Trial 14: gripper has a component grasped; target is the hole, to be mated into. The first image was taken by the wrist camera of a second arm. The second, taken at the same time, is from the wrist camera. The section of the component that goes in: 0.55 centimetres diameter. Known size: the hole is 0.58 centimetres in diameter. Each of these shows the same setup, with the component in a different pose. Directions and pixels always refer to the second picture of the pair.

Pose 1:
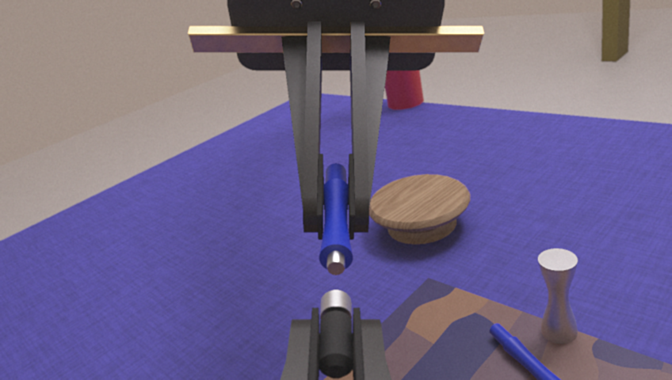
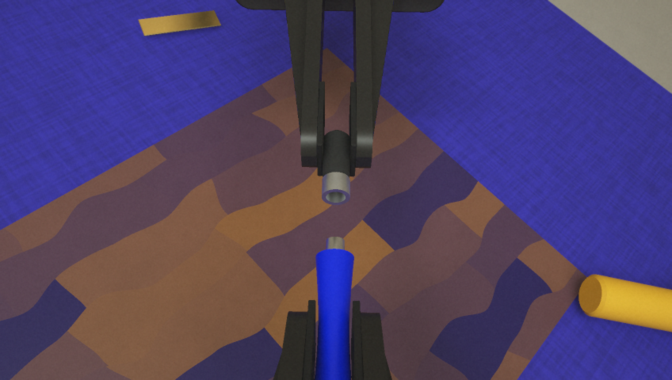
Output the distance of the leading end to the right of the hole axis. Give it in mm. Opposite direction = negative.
0.0
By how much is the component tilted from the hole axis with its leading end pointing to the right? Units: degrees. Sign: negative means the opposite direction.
0.0
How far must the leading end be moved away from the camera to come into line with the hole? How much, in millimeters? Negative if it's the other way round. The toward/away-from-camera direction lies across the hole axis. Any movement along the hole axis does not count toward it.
0.0
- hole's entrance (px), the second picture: (335, 197)

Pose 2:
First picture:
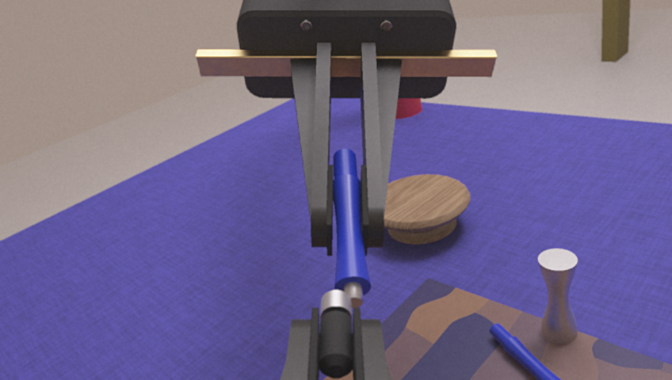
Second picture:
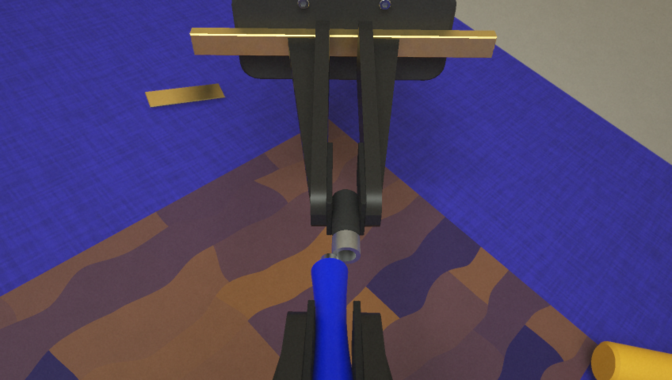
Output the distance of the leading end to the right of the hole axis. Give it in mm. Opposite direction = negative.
-5.0
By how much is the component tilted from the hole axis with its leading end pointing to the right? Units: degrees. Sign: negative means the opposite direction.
-1.9
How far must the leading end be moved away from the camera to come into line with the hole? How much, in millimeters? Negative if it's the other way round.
-1.1
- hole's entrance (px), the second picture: (346, 255)
